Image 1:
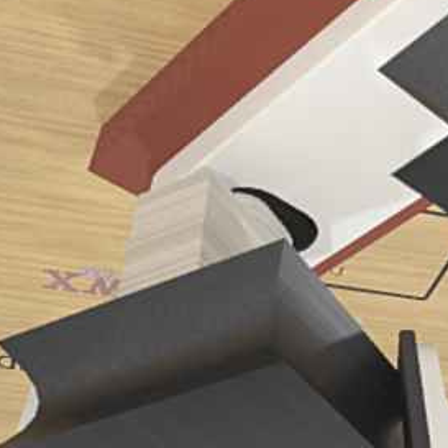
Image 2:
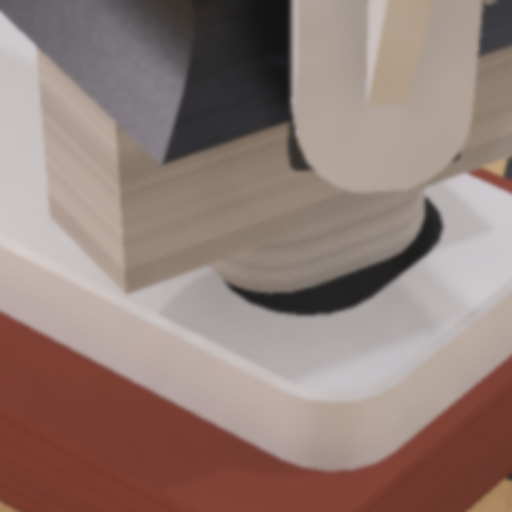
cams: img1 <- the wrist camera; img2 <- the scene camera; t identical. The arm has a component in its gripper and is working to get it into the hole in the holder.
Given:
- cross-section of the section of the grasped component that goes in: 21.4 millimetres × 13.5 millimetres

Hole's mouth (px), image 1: (262, 223)
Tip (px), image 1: (246, 228)
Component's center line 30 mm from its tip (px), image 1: (237, 387)
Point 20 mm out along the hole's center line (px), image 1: (256, 320)
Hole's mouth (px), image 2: (331, 243)
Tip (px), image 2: (311, 236)
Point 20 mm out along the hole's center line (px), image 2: (337, 52)
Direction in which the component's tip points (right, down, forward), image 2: [0.00, 0.73, 0.69]
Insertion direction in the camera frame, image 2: [-0.02, 0.71, 0.70]
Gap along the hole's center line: 2.7 mm
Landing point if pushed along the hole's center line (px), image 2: (310, 261)
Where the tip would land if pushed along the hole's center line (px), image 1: (247, 216)
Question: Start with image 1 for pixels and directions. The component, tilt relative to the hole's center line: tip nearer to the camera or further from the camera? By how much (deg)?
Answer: Further, 1°
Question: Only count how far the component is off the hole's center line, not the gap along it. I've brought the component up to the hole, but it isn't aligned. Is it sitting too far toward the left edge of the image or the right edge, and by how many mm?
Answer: The left edge, 2.9 mm
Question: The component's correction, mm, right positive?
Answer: 2.9 mm
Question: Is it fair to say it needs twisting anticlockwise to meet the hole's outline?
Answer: Yes
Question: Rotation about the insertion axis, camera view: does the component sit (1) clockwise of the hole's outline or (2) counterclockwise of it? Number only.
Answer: 1
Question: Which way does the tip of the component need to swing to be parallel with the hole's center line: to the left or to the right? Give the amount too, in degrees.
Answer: Right, 1°
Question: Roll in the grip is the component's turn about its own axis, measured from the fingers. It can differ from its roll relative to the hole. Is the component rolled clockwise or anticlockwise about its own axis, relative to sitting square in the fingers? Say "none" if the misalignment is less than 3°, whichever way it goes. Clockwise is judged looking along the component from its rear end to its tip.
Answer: Anticlockwise
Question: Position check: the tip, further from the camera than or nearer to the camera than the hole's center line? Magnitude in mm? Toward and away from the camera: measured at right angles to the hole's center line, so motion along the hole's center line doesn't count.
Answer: Nearer, 1.9 mm
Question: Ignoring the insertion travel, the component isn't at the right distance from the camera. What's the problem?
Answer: It's too close to the camera.
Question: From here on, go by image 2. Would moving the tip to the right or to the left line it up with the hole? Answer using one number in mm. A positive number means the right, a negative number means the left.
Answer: 1.8
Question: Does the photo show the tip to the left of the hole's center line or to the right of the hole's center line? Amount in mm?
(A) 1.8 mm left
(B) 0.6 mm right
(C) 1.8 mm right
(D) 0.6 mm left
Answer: A
